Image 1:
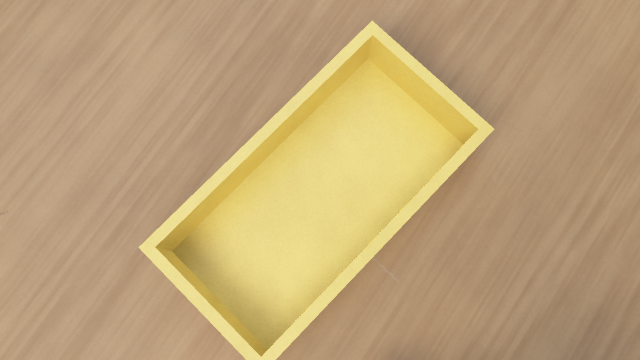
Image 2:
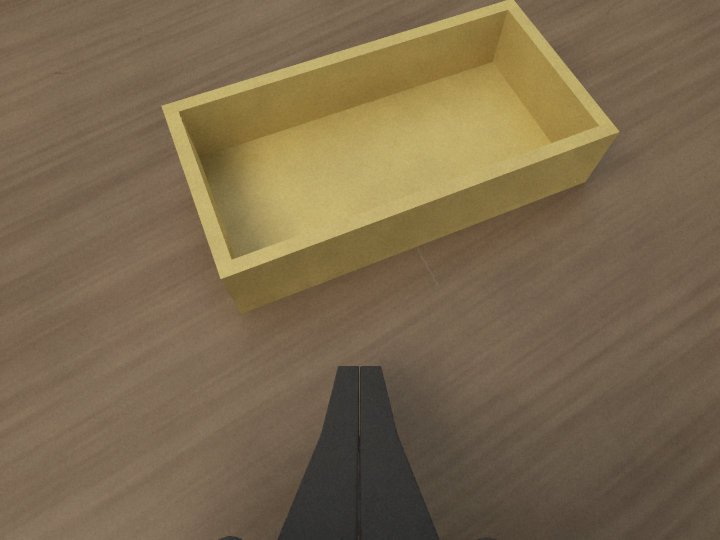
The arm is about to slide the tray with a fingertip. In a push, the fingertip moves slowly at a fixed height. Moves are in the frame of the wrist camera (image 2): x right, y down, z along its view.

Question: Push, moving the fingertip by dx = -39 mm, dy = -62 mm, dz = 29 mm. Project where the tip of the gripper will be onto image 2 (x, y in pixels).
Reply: (229, 151)

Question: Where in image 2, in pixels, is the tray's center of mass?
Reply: (385, 153)

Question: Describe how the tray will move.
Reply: It slides, and turns clockwise by about 35° (seen from above).

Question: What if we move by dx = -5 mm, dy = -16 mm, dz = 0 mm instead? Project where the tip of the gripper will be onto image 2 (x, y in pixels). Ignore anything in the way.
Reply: (336, 314)
